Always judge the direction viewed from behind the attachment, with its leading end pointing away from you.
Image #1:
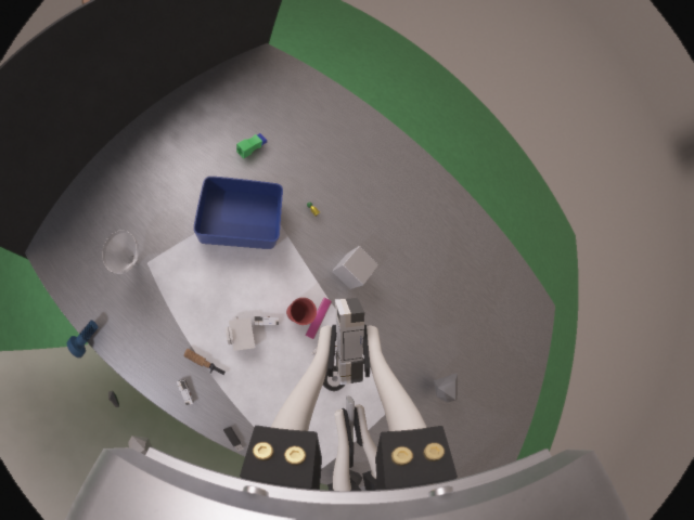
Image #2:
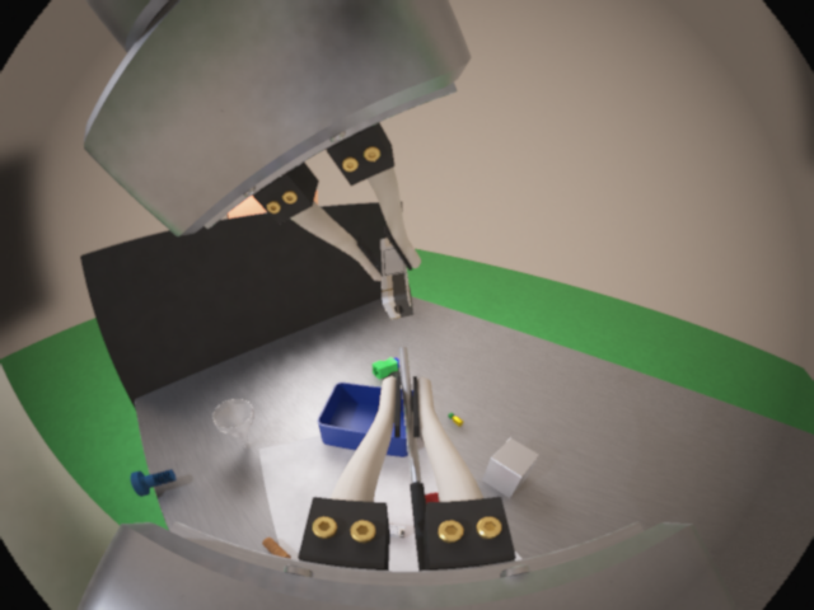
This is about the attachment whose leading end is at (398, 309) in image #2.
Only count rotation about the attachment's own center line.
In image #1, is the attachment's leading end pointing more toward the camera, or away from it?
away
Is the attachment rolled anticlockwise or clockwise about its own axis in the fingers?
anticlockwise
